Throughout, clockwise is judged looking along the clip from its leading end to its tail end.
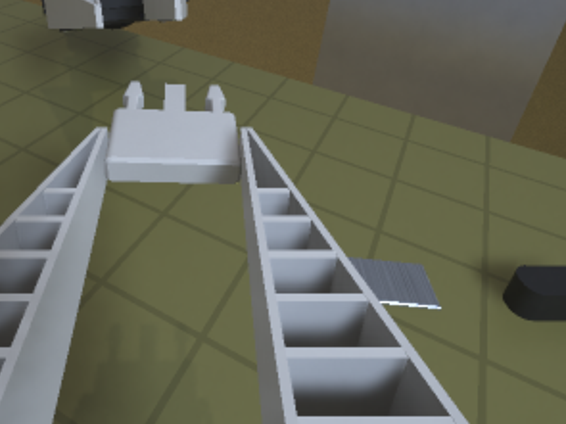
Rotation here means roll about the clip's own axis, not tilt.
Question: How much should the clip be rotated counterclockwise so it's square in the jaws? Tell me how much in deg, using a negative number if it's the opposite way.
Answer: -4
